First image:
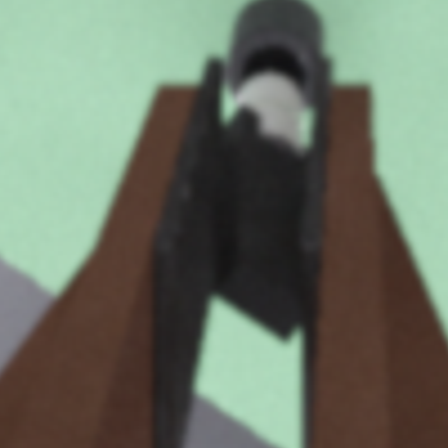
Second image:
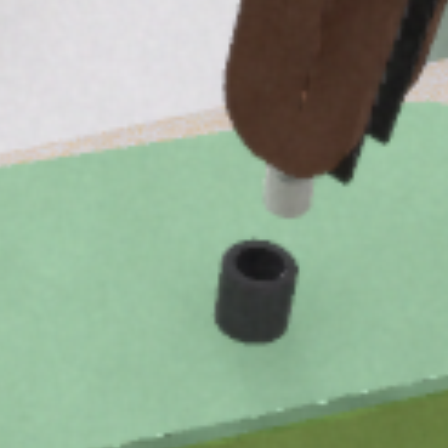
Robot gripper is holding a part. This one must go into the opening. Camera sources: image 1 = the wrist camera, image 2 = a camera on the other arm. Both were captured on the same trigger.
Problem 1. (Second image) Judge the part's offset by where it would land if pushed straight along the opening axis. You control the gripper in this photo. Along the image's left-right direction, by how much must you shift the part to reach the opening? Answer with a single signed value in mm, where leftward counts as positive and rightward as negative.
+1.9 mm
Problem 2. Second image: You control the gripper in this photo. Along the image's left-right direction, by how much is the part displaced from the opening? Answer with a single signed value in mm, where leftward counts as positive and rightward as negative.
-1.9 mm
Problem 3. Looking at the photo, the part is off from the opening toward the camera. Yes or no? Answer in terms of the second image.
Yes
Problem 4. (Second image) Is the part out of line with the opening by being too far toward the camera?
Yes
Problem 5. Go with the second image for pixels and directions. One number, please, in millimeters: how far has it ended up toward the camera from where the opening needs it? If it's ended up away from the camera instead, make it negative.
+1.1 mm
